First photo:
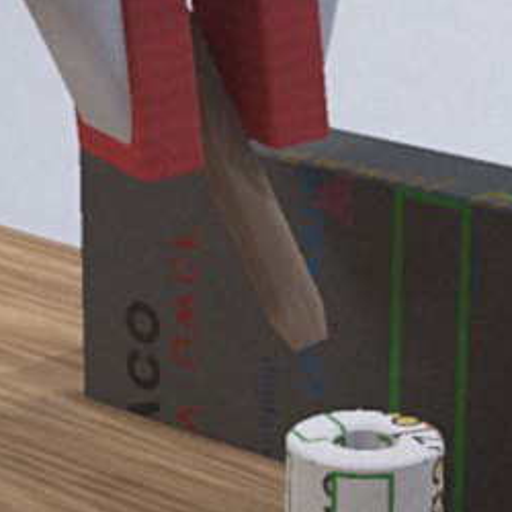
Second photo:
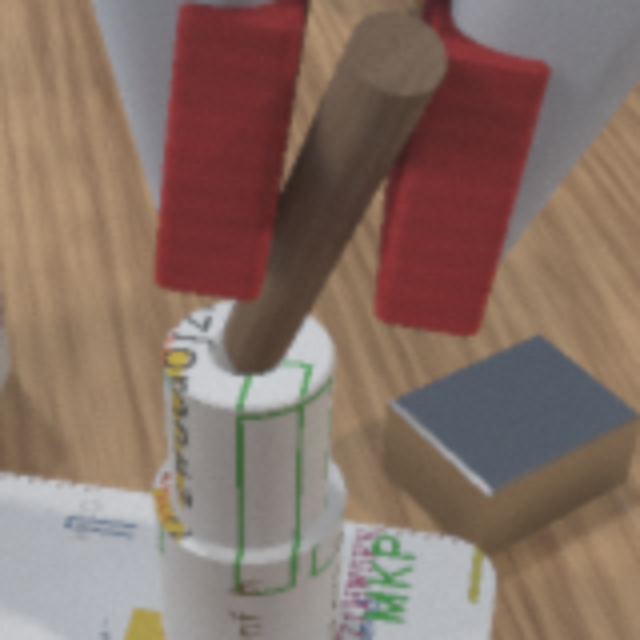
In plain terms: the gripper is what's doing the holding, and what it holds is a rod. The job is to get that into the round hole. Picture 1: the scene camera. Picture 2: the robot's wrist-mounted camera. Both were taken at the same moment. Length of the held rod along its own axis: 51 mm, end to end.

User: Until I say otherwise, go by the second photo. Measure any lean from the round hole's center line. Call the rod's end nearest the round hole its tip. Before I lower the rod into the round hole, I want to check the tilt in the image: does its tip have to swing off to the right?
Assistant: Yes
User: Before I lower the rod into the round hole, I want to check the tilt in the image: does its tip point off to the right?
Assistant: No
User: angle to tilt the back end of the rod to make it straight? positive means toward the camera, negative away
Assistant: -28°
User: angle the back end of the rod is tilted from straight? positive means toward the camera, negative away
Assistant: +28°
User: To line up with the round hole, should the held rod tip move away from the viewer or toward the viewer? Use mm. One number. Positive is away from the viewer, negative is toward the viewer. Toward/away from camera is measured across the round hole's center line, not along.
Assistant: 10.4
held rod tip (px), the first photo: [311, 344]
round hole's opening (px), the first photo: [364, 437]
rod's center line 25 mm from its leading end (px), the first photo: [221, 145]
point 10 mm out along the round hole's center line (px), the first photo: [366, 353]
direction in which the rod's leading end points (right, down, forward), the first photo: [0.41, 0.91, 0.02]
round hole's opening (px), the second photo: [248, 349]
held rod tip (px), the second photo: [248, 353]
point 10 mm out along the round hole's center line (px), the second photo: [248, 271]
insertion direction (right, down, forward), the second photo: [-0.07, 0.69, 0.72]
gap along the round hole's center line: 8.1 mm
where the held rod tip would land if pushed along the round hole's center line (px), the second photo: [248, 417]
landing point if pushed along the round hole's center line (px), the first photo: [310, 410]
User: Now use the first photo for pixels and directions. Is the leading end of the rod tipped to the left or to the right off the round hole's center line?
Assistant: right
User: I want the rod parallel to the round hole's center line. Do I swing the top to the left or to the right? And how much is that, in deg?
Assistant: right, 25°
